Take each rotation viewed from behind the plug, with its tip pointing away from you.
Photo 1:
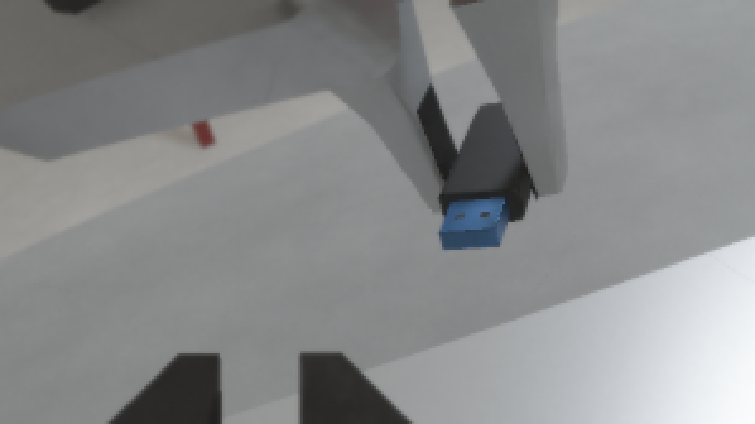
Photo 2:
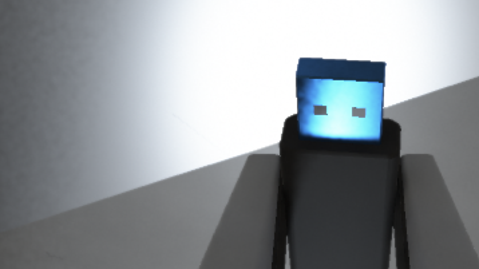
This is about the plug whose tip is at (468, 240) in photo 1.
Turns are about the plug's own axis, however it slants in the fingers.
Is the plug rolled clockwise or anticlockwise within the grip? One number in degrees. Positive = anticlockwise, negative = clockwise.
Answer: 5

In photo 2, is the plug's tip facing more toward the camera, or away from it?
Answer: toward
